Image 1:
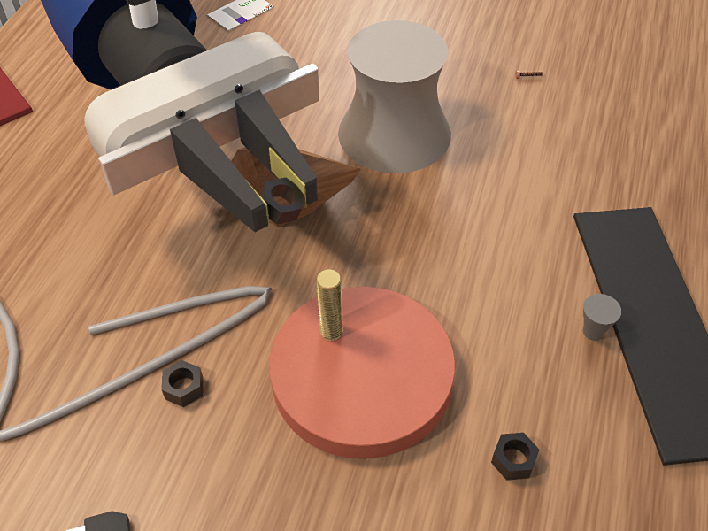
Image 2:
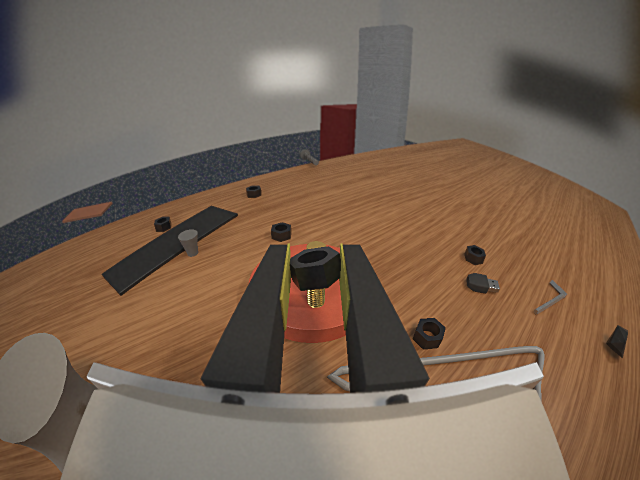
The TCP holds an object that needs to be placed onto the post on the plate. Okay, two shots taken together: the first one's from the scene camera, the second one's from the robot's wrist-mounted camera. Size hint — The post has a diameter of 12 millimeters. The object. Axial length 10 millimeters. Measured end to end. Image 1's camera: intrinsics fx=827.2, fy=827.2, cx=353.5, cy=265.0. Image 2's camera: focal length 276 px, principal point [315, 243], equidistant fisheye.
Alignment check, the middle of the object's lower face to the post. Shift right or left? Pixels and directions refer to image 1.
right
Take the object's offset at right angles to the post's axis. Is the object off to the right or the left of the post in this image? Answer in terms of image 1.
The left
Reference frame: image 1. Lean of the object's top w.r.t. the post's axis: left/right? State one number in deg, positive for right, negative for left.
18
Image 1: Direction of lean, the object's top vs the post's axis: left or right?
right
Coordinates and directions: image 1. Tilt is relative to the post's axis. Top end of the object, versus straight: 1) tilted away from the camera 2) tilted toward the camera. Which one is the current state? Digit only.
2
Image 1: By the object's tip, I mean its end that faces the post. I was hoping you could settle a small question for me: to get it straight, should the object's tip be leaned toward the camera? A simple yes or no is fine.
Yes
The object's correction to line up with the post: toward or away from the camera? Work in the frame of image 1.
Toward
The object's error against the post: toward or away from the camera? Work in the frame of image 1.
Away
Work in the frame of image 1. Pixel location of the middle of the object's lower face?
[278, 207]
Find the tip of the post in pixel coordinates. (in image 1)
[328, 278]
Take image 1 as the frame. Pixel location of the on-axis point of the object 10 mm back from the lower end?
[283, 195]
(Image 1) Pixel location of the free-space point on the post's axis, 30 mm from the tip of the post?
[326, 237]
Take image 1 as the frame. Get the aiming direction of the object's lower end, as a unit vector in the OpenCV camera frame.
[-0.31, 0.52, 0.79]
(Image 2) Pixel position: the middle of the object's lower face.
[317, 278]
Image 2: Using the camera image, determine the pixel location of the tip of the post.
[316, 246]
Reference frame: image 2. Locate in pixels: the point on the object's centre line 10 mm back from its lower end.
[312, 257]
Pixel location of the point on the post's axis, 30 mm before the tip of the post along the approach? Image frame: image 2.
[316, 198]
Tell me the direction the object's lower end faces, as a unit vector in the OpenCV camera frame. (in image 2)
[0.21, 0.93, 0.31]
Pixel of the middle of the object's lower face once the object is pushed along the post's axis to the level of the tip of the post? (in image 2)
[317, 300]
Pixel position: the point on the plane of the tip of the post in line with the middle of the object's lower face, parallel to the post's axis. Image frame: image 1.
[280, 224]
